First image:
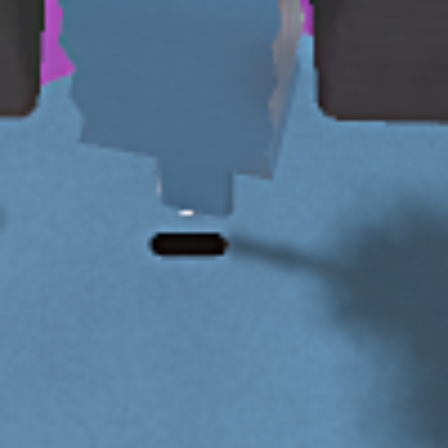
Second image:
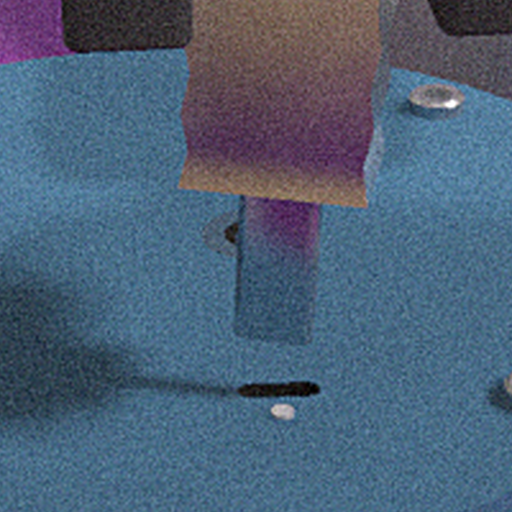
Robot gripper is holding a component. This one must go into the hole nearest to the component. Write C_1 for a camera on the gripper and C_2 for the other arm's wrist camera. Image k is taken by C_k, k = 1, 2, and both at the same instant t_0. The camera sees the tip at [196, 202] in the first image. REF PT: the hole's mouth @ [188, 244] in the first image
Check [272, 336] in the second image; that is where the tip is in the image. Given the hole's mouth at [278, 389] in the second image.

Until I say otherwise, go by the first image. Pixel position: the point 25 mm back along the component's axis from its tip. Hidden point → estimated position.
[187, 39]
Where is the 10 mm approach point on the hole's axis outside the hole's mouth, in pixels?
[189, 193]
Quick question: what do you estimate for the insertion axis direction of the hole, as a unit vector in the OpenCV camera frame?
[0.02, 0.29, 0.96]
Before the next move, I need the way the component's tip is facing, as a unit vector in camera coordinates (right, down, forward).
[0.06, 0.29, 0.95]
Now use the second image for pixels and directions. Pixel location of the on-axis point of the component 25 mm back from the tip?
[288, 71]
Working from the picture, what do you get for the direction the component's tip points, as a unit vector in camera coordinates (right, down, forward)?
[0.02, 0.82, 0.57]
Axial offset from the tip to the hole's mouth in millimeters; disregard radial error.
6.3 mm
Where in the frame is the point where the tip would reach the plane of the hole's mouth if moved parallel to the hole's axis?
[272, 396]
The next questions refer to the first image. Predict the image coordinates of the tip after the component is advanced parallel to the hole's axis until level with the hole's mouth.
[195, 234]
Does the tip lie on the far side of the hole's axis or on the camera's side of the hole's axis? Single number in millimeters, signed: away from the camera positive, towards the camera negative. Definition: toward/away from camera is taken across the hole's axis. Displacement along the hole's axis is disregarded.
1.2
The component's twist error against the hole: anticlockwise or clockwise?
The twist error is clockwise.
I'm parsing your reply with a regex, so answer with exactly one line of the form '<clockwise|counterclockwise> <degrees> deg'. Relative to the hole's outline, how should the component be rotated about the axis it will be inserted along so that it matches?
counterclockwise 14.0 deg
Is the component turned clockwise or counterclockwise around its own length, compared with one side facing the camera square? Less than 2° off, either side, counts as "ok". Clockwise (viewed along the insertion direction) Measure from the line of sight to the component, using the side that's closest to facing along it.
Clockwise
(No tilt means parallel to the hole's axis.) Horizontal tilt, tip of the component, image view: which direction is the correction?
Left
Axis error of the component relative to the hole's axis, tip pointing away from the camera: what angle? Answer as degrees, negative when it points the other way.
-0.3
